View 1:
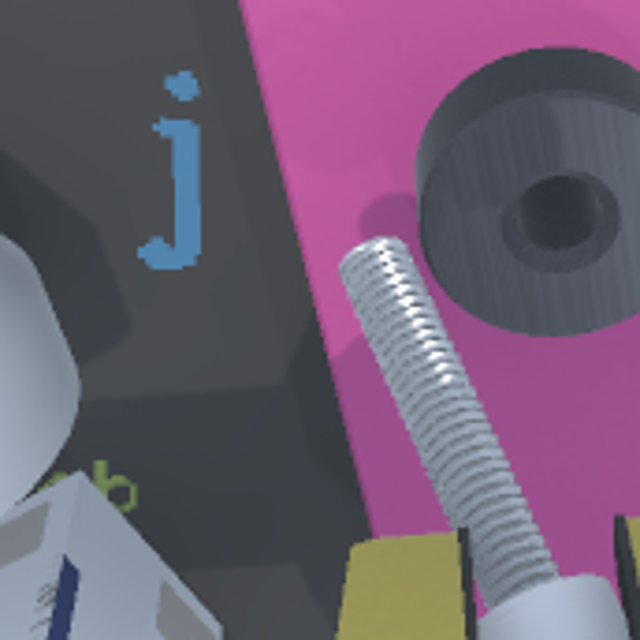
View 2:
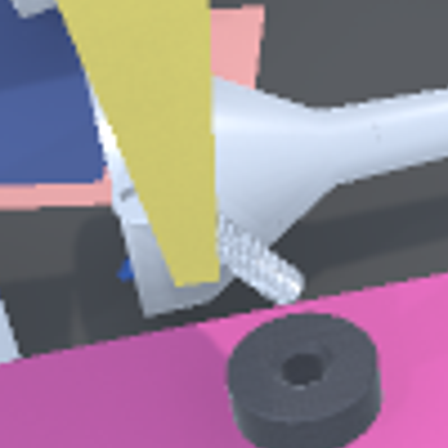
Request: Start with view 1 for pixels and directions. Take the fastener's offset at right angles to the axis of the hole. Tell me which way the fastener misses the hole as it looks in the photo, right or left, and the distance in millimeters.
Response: Left, 12.6 millimeters
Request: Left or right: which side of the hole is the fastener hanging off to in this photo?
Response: left
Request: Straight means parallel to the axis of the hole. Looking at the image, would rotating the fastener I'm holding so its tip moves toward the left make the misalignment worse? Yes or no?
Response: Yes
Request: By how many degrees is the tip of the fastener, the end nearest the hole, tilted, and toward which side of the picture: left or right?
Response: 17° to the left
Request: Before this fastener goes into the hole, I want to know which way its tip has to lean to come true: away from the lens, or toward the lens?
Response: Away from the lens
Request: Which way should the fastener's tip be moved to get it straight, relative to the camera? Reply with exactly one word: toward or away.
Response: away
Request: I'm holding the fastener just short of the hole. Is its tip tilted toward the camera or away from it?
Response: Toward the camera.
